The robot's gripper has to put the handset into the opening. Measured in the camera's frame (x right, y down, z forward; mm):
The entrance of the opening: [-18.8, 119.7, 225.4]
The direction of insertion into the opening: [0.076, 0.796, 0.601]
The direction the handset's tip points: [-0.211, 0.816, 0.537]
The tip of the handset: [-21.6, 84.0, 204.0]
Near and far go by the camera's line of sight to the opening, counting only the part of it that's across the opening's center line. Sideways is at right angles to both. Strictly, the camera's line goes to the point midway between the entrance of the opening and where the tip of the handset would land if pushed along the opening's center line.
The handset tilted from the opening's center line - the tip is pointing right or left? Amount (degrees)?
16.9° left
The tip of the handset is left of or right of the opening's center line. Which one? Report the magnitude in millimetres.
1.8 mm right
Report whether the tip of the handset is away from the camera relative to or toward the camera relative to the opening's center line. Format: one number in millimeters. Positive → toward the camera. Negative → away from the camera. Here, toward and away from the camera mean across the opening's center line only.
-4.1
